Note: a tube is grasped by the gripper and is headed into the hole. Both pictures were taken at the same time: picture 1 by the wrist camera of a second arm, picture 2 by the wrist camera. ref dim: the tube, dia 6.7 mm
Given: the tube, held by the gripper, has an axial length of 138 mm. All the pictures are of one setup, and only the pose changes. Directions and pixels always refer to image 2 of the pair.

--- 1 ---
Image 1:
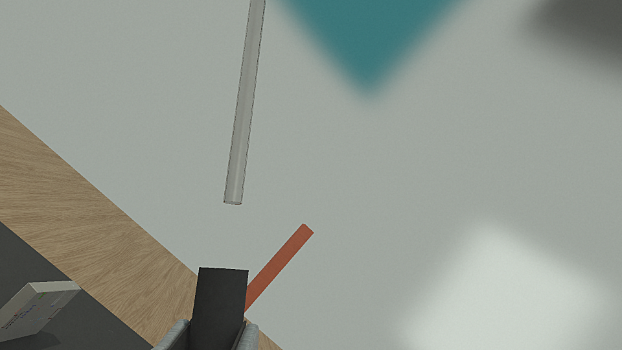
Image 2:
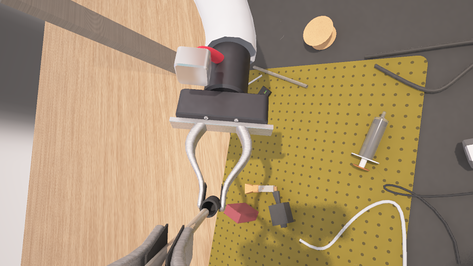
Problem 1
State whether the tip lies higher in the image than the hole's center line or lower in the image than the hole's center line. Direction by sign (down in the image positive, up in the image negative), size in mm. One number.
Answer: 0.0
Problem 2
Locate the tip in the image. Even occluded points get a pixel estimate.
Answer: (204, 212)
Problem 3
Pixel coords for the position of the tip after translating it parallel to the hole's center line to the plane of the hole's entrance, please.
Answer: (208, 208)

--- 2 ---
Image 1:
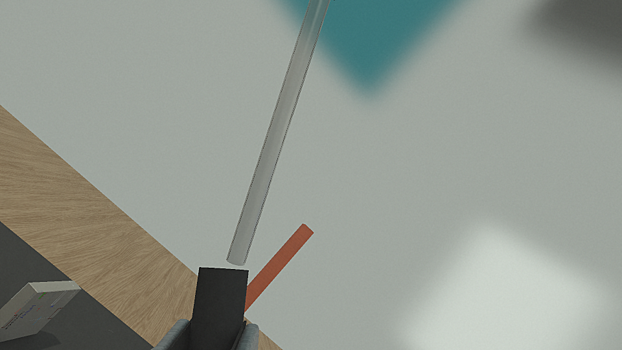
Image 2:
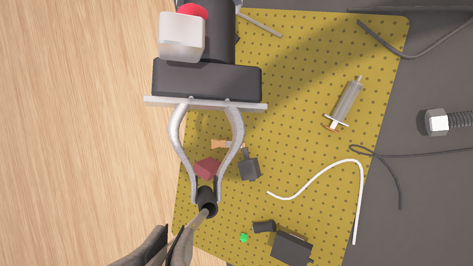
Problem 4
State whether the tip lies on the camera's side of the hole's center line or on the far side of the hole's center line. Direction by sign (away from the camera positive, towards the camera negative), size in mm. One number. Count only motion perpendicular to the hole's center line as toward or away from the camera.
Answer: +0.3
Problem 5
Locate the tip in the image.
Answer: (204, 212)
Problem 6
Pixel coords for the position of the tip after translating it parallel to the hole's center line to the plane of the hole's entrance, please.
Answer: (204, 211)
